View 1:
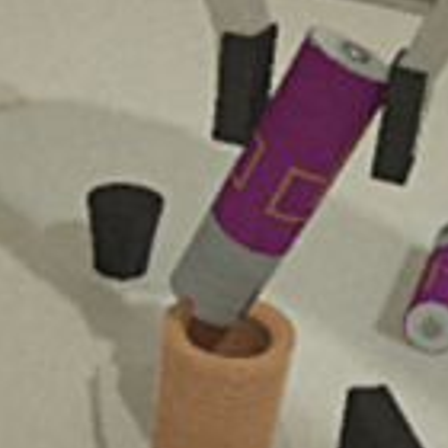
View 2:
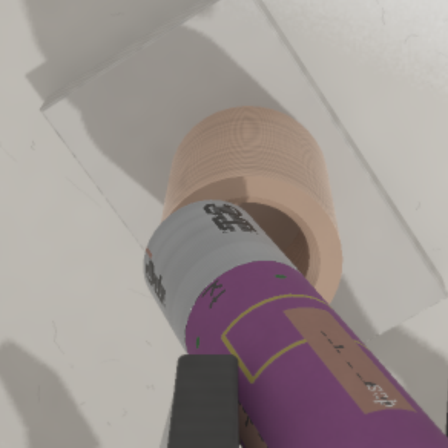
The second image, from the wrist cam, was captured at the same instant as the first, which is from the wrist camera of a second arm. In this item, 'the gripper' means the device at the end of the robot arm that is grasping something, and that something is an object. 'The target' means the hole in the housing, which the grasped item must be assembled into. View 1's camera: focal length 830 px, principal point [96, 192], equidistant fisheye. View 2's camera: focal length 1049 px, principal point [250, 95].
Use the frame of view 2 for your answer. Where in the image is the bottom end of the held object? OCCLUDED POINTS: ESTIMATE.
[202, 256]
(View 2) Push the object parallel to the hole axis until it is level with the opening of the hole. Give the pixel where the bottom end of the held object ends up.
[204, 244]
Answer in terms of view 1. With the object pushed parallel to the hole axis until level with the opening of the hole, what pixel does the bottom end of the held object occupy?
[205, 311]
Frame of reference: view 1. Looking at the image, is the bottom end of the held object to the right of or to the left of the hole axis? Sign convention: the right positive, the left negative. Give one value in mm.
-6.4
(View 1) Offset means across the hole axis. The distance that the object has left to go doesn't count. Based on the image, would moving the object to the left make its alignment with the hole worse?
Yes
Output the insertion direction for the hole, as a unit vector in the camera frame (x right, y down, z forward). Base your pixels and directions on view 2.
[0.00, -0.31, 0.95]
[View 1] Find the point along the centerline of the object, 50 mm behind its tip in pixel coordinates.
[308, 131]
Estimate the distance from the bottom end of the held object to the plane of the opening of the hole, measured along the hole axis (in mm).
4.8 mm
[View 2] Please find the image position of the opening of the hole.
[248, 263]
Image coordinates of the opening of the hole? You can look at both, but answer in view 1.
[229, 327]
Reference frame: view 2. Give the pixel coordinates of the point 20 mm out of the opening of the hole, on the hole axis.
[248, 322]
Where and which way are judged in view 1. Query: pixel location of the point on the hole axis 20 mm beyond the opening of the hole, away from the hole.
[241, 255]
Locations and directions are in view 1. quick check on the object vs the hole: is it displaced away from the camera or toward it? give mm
away from the camera, 5.6 mm
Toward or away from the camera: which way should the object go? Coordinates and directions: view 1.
Toward the camera
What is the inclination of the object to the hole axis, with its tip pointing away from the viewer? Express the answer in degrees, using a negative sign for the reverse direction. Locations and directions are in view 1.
6
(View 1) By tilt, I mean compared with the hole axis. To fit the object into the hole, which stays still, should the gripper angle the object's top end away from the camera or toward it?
Angle the top end 6 degrees away from the camera.
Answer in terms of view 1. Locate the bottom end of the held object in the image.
[208, 295]
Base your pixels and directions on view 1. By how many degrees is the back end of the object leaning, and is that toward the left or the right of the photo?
20°, toward the right.
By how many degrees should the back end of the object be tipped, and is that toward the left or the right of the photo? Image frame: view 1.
20°, toward the left.
